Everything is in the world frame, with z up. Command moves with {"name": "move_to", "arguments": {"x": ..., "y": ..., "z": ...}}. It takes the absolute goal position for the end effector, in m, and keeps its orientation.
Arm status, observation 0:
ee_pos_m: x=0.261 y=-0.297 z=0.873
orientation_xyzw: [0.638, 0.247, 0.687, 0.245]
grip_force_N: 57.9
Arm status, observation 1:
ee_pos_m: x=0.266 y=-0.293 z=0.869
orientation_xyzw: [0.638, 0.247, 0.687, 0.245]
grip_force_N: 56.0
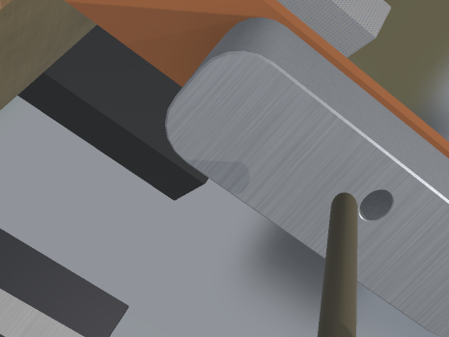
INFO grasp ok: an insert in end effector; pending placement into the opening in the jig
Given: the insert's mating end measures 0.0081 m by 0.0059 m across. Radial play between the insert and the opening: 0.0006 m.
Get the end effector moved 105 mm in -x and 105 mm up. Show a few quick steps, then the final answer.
Now at x=0.266 y=-0.293 z=0.869
Move by x=-0.105 y=0.000 z=0.105
x: 0.266 - 0.105 = 0.161
y: -0.293 + 0.000 = -0.293
z: 0.869 + 0.105 = 0.974
Final answer: {"name": "move_to", "arguments": {"x": 0.161, "y": -0.293, "z": 0.974}}

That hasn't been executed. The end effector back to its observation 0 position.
{"name": "move_to", "arguments": {"x": 0.261, "y": -0.297, "z": 0.873}}
